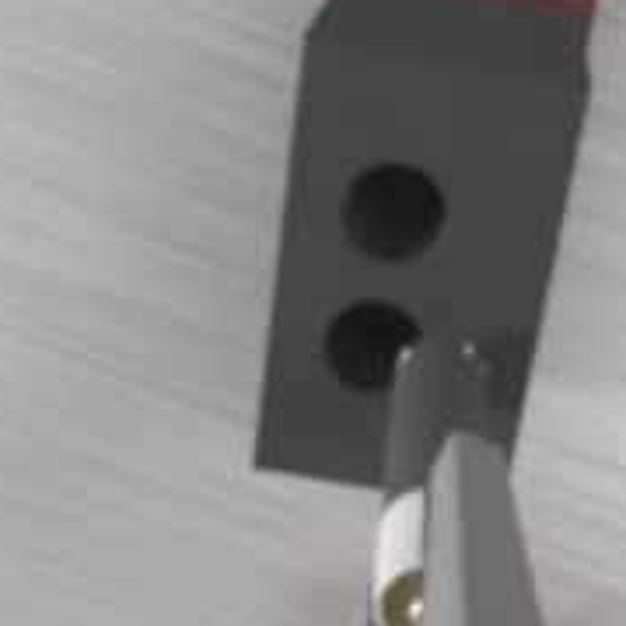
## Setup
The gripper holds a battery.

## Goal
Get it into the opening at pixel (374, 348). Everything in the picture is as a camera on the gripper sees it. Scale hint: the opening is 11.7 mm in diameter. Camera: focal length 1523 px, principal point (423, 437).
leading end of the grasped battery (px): (440, 376)
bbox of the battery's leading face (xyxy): [396, 337, 484, 413]
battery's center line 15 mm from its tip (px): (437, 443)
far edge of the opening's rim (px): (366, 393)
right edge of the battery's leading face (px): (483, 383)
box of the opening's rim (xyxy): [325, 302, 424, 394]
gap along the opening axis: 3.8 mm
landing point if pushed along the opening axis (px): (442, 362)
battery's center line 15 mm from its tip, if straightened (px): (432, 434)
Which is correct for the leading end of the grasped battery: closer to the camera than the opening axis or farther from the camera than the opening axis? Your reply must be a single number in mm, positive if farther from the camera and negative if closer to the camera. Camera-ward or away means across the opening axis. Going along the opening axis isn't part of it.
0.1
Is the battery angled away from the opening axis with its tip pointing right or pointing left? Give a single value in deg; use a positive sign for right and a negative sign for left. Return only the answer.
-2.9
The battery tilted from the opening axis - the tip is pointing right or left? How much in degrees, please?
left, 2.9 degrees
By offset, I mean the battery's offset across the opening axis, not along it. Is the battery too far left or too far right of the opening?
right
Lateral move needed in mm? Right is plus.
-8.1 mm
